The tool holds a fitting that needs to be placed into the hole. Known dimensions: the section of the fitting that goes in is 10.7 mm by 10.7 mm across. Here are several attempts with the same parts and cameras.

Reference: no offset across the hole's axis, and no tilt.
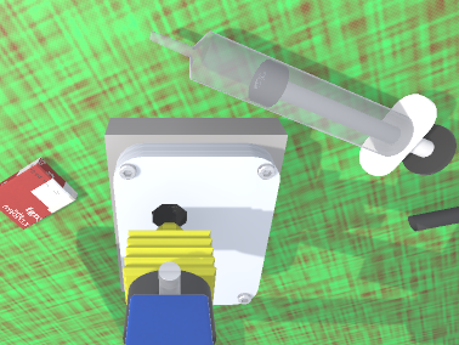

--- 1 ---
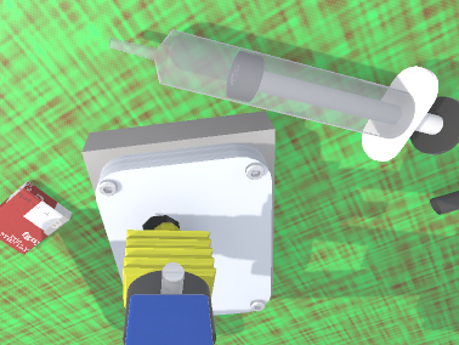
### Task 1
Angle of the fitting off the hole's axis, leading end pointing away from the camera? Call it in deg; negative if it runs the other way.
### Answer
0

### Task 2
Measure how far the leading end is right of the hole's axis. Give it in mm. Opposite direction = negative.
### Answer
1.9

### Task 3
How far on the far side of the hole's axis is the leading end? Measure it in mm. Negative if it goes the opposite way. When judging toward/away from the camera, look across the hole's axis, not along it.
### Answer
0.9

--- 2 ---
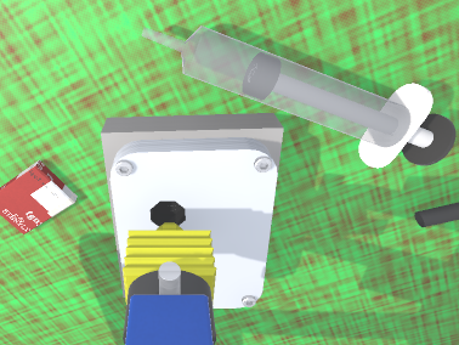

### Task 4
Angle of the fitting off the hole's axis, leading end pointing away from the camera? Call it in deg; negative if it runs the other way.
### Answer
-3

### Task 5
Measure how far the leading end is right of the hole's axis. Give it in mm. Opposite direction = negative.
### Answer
0.6

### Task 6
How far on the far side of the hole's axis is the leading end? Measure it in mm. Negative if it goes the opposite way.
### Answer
1.8

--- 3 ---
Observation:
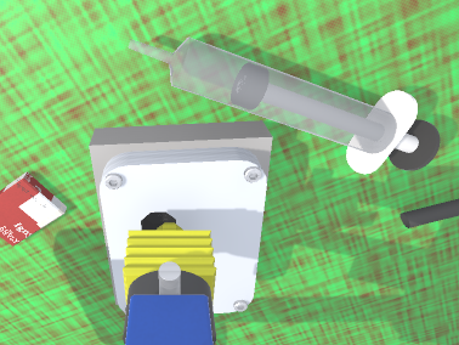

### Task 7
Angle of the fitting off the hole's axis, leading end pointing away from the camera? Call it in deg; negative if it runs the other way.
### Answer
-2

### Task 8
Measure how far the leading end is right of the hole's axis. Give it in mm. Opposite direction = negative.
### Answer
3.8

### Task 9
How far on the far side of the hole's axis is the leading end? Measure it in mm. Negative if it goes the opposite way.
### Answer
-1.5

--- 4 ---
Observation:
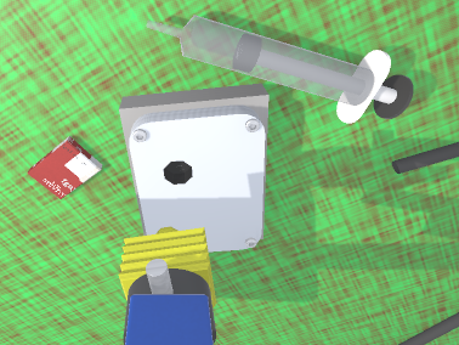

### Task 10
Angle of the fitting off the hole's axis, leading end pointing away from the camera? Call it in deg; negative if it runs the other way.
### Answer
4

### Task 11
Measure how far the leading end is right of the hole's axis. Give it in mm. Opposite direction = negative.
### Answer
-4.2

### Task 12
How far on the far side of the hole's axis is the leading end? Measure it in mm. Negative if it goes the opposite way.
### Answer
0.4

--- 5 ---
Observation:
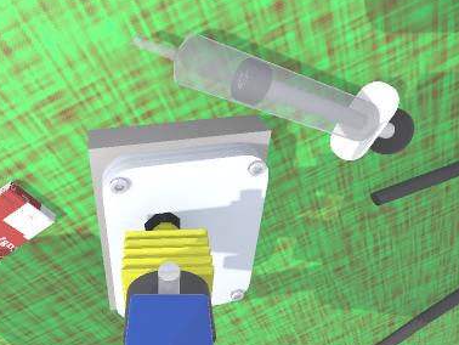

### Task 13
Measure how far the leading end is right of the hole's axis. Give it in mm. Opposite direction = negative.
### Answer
0.6

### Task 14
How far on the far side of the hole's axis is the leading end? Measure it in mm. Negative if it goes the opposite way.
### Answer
0.2

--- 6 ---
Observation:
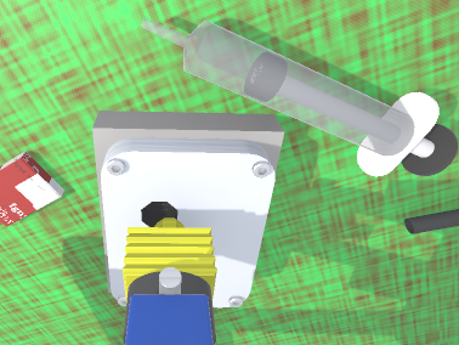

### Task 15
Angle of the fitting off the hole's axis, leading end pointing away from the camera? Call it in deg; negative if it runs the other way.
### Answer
-5

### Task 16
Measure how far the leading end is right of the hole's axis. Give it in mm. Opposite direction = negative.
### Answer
3.5

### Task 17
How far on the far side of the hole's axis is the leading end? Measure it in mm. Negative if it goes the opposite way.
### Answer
1.7

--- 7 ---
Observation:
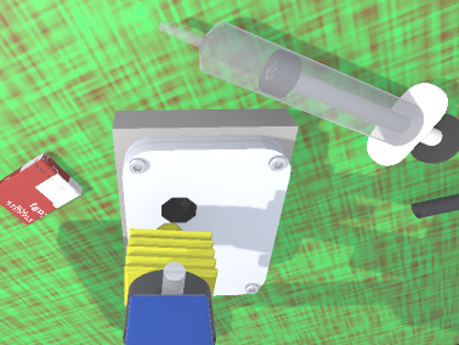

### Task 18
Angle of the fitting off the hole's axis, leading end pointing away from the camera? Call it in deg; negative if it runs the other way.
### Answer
2

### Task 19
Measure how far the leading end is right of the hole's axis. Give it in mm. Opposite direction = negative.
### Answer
-3.8

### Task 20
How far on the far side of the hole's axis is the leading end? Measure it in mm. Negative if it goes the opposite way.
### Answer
2.7
